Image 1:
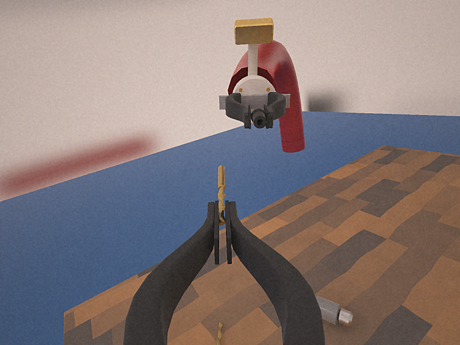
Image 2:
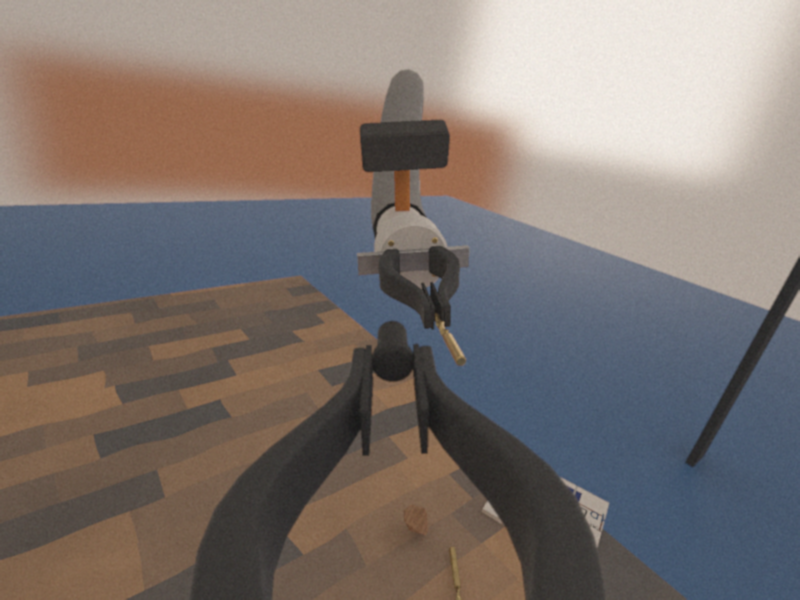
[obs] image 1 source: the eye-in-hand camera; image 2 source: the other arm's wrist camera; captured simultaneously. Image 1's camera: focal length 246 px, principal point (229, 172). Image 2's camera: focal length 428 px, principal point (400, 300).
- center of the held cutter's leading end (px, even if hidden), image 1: (221, 167)
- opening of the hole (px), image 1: (260, 122)
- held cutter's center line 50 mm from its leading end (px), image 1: (221, 206)
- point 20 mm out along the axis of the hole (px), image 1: (261, 128)
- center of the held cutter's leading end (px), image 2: (461, 361)
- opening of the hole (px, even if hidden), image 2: (392, 333)
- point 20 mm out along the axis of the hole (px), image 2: (391, 312)
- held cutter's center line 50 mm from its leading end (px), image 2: (440, 323)
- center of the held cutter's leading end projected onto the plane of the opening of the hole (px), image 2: (472, 395)
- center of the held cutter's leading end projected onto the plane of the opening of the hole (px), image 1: (223, 154)
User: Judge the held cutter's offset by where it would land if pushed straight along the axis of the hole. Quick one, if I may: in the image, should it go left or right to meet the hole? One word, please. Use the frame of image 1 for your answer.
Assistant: right
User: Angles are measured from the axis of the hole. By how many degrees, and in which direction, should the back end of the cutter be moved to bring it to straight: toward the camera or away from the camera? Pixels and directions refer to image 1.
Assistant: 4°, toward the camera
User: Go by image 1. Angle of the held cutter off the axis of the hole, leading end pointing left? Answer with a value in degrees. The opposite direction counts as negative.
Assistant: 5
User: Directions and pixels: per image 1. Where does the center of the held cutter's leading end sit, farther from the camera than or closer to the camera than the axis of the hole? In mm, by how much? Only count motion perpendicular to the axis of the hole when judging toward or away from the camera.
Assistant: farther, 30 mm
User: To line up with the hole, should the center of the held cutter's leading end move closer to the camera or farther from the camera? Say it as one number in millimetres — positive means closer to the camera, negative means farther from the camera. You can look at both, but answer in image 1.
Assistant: 30
